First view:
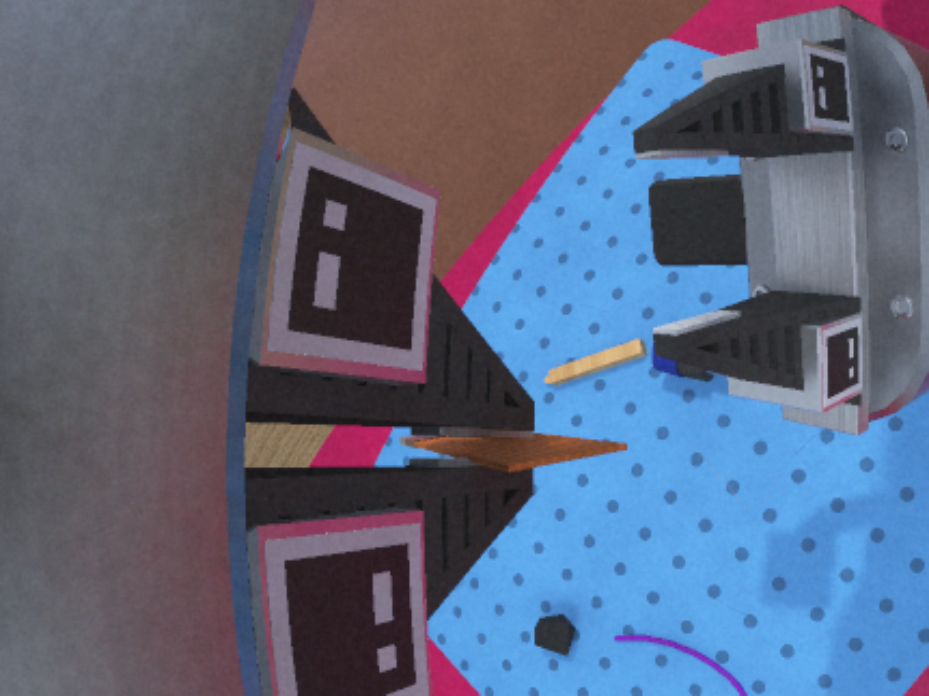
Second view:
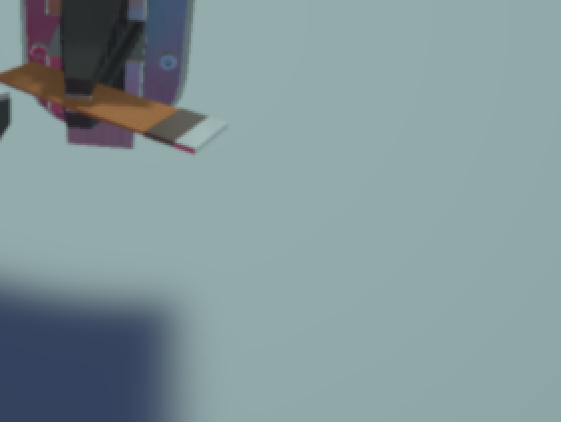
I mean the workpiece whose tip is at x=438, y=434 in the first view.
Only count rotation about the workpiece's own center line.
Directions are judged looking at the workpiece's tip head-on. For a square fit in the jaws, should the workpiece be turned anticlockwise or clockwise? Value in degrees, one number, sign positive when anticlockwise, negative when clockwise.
9.9
